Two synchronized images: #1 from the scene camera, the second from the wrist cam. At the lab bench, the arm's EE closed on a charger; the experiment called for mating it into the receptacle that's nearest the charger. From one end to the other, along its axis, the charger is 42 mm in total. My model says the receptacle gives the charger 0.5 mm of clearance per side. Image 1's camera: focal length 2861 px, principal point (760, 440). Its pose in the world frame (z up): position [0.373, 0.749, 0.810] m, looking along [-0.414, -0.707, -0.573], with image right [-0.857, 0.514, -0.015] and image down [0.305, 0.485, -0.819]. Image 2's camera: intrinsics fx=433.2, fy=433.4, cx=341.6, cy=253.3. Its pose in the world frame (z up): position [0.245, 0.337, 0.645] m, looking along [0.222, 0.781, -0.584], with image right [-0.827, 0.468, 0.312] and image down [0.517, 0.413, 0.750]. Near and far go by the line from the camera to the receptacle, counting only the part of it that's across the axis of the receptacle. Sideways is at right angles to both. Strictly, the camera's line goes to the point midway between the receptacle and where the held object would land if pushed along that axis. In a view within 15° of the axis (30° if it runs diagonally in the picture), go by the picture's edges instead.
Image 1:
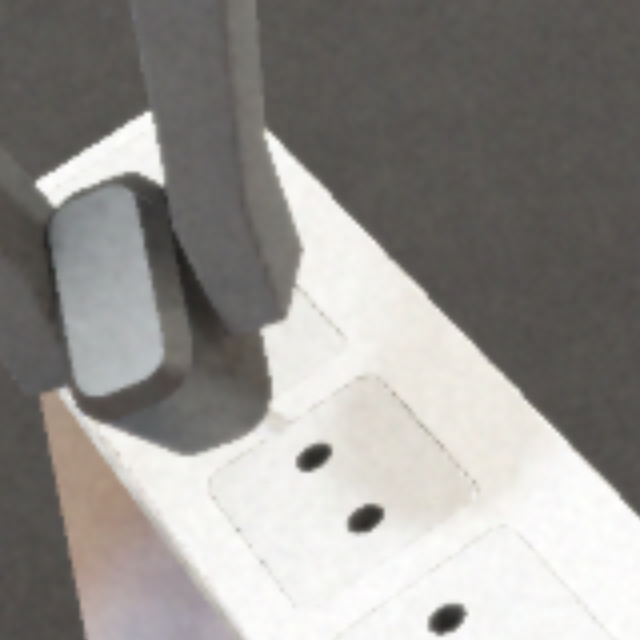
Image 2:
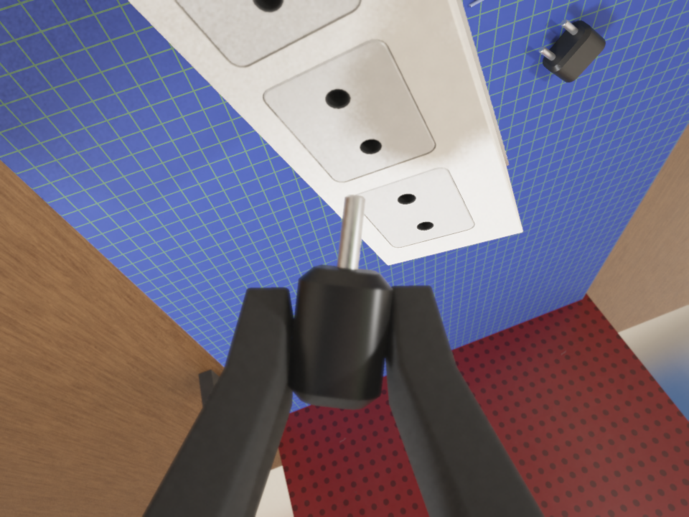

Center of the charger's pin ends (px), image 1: (263, 367)
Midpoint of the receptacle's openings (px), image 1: (338, 487)
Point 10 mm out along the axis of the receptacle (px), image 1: (312, 443)
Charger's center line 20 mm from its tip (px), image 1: (192, 332)
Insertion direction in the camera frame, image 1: [0.30, 0.67, 0.68]
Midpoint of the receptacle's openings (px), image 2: (355, 124)
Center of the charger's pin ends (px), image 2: (355, 201)
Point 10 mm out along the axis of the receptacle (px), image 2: (356, 154)
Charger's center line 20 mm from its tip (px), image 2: (345, 289)
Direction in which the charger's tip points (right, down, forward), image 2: [0.11, -0.99, 0.00]
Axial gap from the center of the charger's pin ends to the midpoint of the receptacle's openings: 25.3 mm
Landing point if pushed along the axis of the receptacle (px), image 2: (351, 120)
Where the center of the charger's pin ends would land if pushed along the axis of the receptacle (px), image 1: (333, 482)
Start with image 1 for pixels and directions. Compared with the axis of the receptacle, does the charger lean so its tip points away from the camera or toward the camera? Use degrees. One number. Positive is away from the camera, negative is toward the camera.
+23.9
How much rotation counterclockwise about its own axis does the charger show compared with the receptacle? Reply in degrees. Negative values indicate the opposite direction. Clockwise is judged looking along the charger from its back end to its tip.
-28.0
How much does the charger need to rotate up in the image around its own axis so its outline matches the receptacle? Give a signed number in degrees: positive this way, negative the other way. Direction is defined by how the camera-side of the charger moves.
+28.0
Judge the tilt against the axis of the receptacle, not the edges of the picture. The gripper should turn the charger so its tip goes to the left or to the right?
So the tip goes to the left.
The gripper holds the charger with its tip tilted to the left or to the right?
The tip is tilted to the right.
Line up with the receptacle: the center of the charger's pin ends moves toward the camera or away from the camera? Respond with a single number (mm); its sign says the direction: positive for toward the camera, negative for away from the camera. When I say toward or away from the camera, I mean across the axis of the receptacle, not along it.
+1.8
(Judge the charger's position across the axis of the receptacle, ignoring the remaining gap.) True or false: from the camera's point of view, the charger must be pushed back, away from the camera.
False
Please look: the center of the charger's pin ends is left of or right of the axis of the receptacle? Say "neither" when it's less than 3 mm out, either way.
neither
